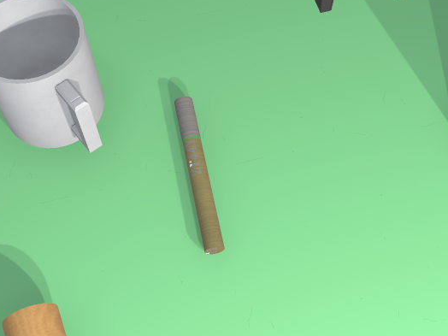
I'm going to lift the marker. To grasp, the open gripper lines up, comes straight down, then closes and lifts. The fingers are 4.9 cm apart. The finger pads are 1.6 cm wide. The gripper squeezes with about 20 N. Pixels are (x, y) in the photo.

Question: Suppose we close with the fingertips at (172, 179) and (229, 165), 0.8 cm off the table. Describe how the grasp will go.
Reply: It's held firmly, and lifts cleanly.
